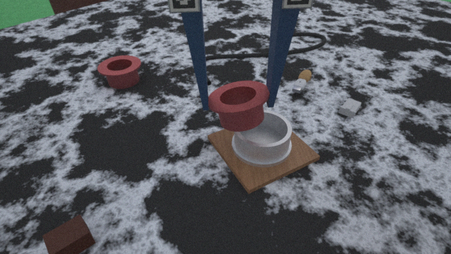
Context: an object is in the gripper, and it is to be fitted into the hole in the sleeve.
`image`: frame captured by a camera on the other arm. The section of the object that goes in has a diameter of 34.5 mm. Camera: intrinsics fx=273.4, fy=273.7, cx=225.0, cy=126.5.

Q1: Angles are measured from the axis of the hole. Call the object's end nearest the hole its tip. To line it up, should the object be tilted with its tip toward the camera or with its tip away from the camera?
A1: Tilt it 5° with its tip away from the camera.

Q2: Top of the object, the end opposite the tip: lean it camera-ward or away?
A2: Camera-ward

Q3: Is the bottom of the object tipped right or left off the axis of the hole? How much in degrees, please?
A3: Right, 11°

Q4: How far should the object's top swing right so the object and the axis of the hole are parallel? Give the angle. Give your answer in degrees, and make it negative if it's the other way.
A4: +11

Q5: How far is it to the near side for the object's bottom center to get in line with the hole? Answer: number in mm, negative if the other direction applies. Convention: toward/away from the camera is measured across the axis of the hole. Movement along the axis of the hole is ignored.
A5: +1.5
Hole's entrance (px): (262, 126)
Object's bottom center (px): (242, 118)
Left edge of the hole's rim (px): (238, 125)
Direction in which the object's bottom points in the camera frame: [0.19, 0.81, 0.56]
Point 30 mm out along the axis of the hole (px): (265, 94)
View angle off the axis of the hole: 50°
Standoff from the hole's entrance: 6.1 mm
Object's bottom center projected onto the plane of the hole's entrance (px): (242, 124)
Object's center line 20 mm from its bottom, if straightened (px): (242, 97)
